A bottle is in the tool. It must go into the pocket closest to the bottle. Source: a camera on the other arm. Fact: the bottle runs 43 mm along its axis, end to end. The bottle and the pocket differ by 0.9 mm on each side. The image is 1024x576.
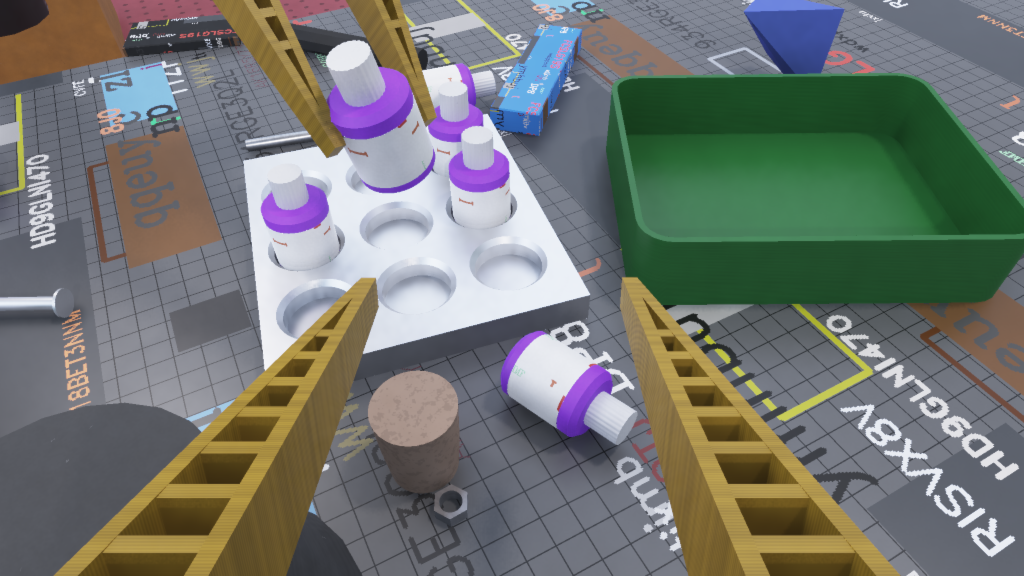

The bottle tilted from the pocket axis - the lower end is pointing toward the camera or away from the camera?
Away
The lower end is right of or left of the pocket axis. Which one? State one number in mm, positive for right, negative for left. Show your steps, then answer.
Lower end at (399, 168), pocket at (416, 284)
Gap along the axis ≈ 54.7 mm
Pushed straight in, it lands at (419, 289)
Its miss has a component of 2.3 px right
Scale that way ≈ 2.74 px/mm
Offset = 2.3 / 2.74 = 0.8 mm
Answer: 0.8
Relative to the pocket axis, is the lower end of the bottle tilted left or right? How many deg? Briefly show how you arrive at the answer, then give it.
Lower end at (399, 168)
30 mm back along its center line: (365, 93)
If it were straight, that would be at (385, 80)
The difference has a component of 21.6 px left
At about 3.66 px/mm, that's 21.6 / 3.66 = 5.9 mm
Its back end leans asin(5.9 / 30) = 11° that way, so its lower end points right
Answer: Right, 11 degrees
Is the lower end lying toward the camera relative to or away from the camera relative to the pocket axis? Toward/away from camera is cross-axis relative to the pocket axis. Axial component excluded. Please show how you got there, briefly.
Lower end at (399, 168), pocket at (416, 284)
Gap along the axis ≈ 54.7 mm
Pushed straight in, it lands at (419, 289)
Its miss has a component of 5.6 px toward the camera
Scale that way ≈ 1.93 px/mm
Offset = 5.6 / 1.93 = 2.9 mm
Answer: Toward
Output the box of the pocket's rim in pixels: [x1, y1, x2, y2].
[381, 260, 451, 310]
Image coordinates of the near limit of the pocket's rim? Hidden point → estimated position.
(420, 309)
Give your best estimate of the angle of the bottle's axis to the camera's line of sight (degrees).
47 degrees
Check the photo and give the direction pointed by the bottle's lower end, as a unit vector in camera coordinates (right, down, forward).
[0.17, 0.54, 0.82]
